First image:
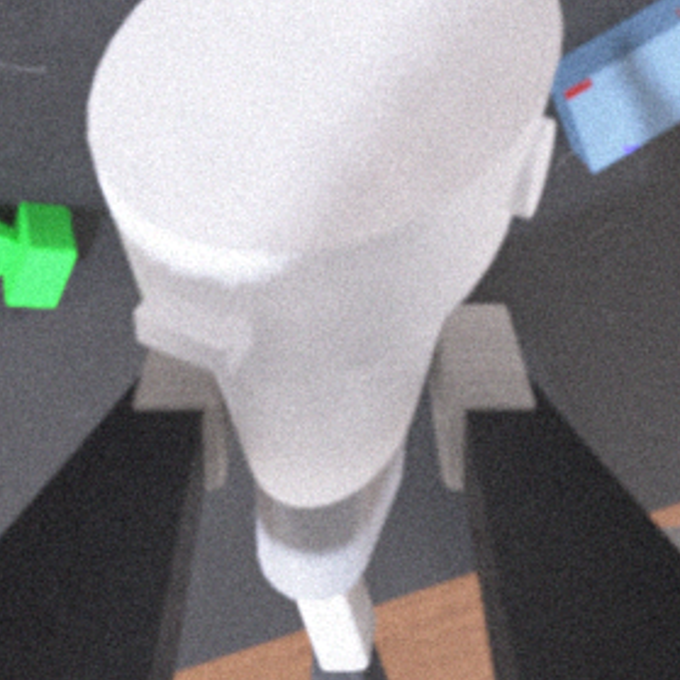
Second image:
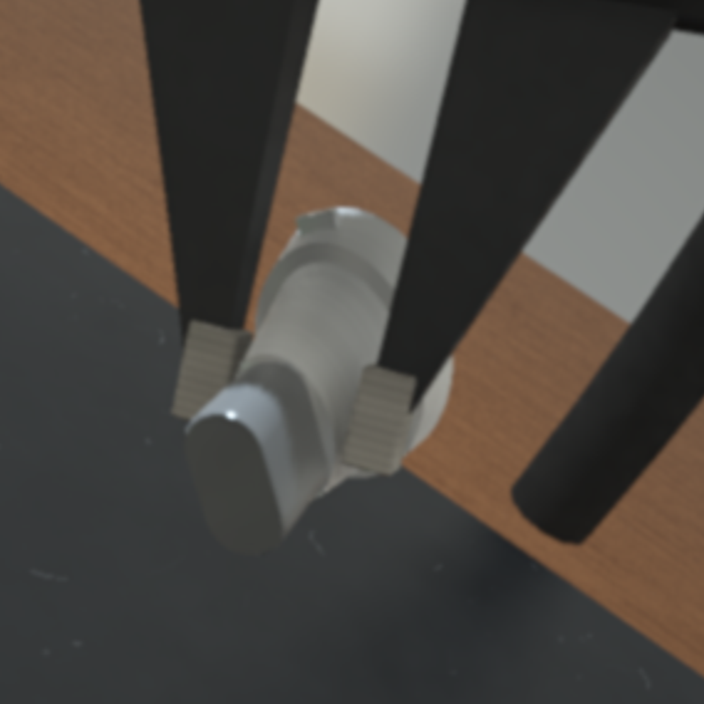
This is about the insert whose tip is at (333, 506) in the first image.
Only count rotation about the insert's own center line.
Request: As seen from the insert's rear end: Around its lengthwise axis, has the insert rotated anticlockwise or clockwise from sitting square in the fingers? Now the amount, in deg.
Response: Clockwise, 24 deg
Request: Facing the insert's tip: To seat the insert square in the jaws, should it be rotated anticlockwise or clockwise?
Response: Clockwise
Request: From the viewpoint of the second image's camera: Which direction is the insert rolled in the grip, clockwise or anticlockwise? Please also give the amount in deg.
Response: Anticlockwise, 24 deg
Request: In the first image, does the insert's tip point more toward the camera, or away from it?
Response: Away
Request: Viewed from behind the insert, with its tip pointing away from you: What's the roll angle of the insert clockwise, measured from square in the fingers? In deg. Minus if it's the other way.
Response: 24
